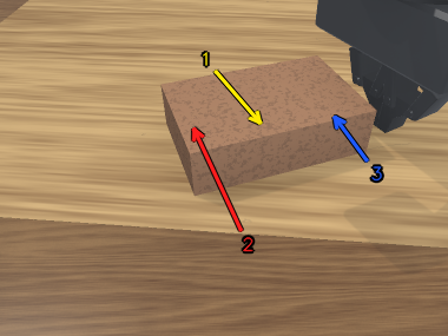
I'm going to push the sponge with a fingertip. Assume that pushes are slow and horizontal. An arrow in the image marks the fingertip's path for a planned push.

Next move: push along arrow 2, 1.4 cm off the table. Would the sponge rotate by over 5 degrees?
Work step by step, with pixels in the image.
The push goes from (240, 229) to (194, 129).
In the image, it goes mostly up.
The center of mass is at (262, 117).
The push's line passes left of the center of mass.
Pushing up, left of the center of mass, turns it clockwise.
Answer: Yes.
